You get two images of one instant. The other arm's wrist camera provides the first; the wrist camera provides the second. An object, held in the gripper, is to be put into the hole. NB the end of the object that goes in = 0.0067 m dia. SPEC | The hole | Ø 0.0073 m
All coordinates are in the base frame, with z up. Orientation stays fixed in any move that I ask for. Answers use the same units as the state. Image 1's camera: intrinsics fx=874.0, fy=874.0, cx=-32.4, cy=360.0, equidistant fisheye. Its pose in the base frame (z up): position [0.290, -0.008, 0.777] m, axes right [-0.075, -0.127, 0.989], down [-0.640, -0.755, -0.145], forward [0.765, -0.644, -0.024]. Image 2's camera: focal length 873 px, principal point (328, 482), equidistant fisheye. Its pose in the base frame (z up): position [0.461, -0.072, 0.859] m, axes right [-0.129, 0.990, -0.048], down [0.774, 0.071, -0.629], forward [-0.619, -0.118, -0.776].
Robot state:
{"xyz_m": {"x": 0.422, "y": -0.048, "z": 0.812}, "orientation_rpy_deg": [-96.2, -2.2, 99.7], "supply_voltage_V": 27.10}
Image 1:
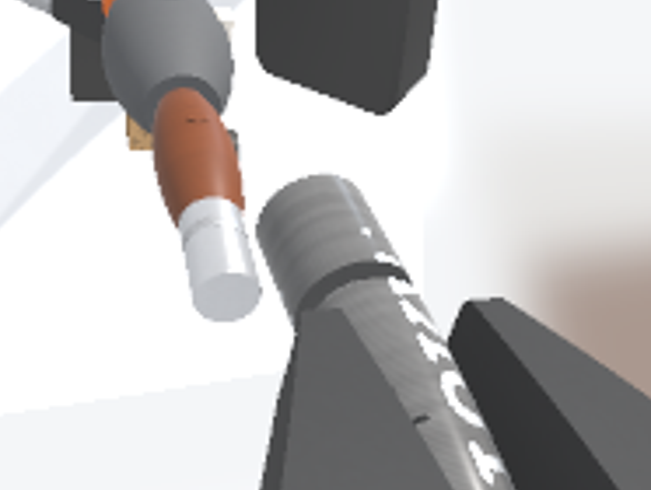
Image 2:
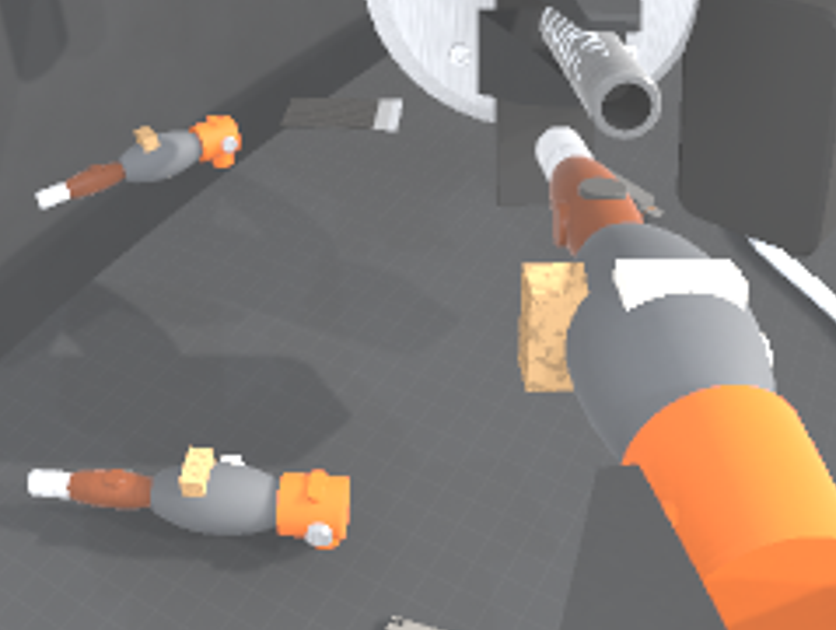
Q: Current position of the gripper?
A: {"x": 0.422, "y": -0.048, "z": 0.812}
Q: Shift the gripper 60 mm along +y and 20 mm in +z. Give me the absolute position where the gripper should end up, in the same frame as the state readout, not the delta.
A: {"x": 0.422, "y": 0.012, "z": 0.832}
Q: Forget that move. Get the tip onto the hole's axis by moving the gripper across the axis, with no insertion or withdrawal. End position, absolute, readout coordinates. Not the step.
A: {"x": 0.421, "y": -0.039, "z": 0.819}
